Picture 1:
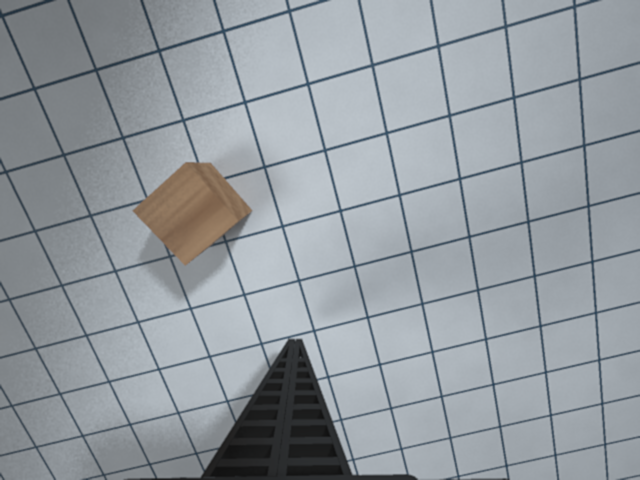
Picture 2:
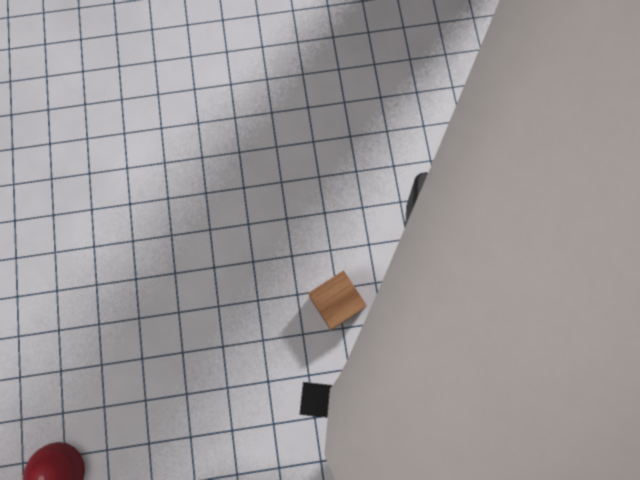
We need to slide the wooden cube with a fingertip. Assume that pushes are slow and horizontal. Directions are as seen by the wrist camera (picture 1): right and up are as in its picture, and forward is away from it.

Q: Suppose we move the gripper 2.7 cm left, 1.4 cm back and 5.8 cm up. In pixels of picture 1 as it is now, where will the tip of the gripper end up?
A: (220, 201)

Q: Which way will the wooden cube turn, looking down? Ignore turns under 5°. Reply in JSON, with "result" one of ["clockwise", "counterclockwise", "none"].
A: {"result": "counterclockwise"}

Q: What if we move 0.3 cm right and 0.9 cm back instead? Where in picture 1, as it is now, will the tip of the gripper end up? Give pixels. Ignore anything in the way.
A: (302, 350)
